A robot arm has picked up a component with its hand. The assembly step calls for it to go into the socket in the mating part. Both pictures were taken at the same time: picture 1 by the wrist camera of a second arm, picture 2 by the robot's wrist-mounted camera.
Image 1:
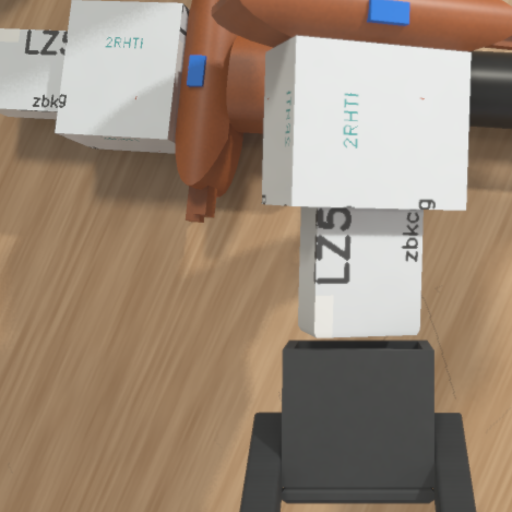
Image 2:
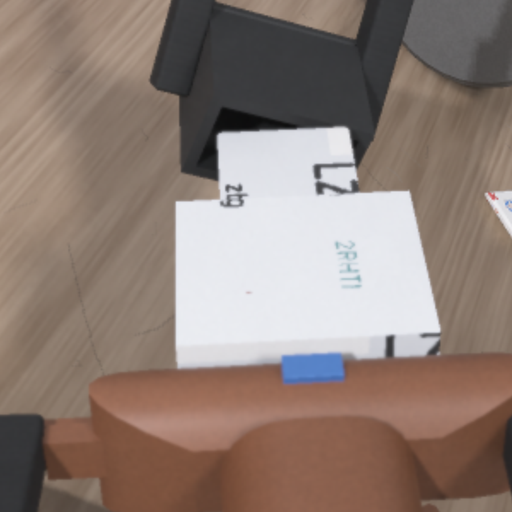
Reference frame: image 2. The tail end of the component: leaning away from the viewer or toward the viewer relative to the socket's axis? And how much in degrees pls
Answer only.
3° toward

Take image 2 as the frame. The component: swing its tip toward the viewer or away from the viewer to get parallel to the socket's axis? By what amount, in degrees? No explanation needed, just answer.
3° toward

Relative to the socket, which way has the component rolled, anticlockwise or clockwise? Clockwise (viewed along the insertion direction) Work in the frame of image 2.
anticlockwise

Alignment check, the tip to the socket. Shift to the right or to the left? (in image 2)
left

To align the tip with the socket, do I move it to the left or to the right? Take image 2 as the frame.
left

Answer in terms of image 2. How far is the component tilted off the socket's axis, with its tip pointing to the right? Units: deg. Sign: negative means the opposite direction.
0

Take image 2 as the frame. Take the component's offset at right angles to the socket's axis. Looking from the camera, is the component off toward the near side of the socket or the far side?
Near side

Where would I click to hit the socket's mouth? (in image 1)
(358, 344)

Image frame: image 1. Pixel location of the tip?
(358, 332)

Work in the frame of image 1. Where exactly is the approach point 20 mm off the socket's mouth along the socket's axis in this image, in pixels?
(358, 235)

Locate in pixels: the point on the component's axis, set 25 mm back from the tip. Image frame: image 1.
(362, 194)

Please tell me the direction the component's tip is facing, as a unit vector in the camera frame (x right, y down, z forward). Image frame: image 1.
[-0.03, 1.00, 0.02]

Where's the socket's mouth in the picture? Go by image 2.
(277, 153)

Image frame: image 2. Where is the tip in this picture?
(283, 154)

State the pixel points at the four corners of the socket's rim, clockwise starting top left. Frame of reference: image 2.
(221, 106), (359, 140), (329, 198), (195, 166)

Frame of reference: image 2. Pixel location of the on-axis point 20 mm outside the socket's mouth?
(286, 241)

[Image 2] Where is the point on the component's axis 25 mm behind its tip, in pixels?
(294, 260)

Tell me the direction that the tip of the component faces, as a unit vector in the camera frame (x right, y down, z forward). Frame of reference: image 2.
[-0.06, -0.56, 0.82]

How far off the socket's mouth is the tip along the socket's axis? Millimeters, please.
2 mm

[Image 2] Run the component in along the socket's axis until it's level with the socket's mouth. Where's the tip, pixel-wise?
(281, 144)

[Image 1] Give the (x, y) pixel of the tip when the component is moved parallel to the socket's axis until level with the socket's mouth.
(358, 346)
